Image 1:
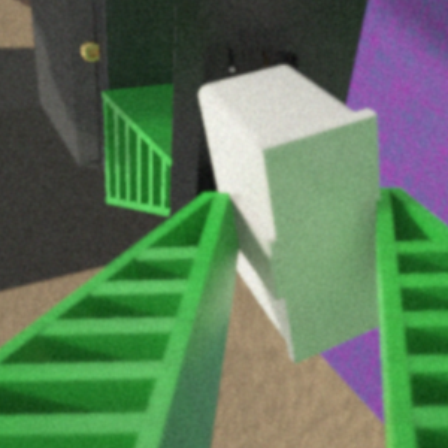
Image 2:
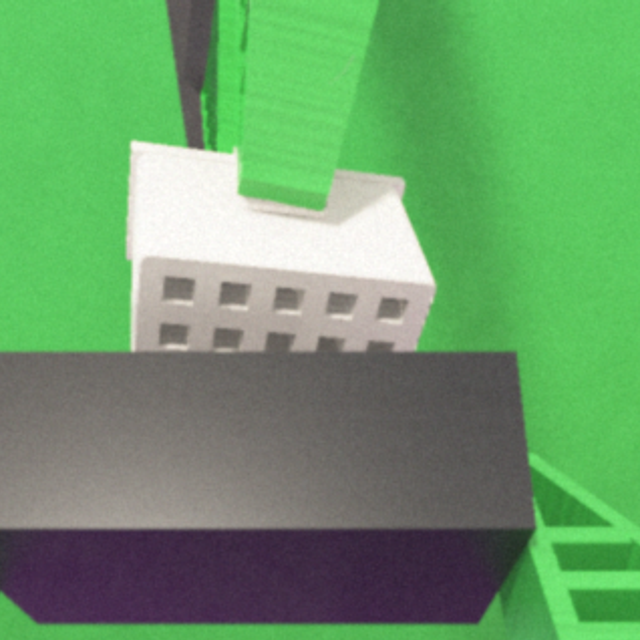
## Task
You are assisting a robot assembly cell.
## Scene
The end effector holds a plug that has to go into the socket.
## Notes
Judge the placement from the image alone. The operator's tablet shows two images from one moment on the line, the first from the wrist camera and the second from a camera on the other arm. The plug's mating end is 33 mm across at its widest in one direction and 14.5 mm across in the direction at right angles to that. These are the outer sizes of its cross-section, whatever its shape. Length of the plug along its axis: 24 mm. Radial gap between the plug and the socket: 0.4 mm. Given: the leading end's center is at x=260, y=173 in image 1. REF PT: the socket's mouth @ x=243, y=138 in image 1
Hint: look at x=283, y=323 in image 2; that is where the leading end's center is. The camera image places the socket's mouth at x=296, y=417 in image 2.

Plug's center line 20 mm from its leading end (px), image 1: x=318, y=234
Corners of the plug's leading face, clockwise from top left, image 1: x=196, y=86, x=290, y=62, x=311, y=241, x=235, y=269
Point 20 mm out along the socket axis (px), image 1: x=249, y=206
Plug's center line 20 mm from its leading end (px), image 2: x=266, y=230
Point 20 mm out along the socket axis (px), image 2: x=298, y=263
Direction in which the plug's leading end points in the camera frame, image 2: [0.15, 0.72, -0.68]
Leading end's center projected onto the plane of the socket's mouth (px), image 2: x=281, y=426
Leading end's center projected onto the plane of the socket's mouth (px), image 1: x=255, y=131

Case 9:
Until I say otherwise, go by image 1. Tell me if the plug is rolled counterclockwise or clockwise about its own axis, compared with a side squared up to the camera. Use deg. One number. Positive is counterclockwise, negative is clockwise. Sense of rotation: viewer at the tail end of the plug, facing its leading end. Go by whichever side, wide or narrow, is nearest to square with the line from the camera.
-29

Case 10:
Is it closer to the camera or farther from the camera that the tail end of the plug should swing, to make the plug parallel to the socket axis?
Farther

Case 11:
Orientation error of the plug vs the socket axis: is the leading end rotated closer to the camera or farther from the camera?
Farther

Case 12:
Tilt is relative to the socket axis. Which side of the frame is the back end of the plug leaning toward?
Right

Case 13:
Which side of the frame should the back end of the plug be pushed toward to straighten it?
Left

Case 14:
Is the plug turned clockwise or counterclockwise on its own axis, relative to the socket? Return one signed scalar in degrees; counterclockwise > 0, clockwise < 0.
13

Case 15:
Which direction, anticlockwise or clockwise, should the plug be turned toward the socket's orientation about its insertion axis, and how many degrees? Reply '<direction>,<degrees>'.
clockwise,13

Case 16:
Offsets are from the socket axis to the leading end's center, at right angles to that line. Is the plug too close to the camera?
Yes.

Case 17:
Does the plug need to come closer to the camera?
No.

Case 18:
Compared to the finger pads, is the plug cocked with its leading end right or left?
Left

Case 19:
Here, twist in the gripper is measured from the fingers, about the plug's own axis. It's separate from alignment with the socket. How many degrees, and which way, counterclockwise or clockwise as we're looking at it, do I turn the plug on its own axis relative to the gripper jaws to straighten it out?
2 degrees clockwise

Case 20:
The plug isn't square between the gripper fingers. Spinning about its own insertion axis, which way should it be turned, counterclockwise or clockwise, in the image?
clockwise

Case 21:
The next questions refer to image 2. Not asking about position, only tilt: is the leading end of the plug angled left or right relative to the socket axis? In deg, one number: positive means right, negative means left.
8

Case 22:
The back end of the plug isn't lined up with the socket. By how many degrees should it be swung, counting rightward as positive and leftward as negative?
+8°

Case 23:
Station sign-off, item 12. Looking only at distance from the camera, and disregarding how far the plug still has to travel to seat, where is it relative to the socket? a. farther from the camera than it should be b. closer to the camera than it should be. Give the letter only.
a
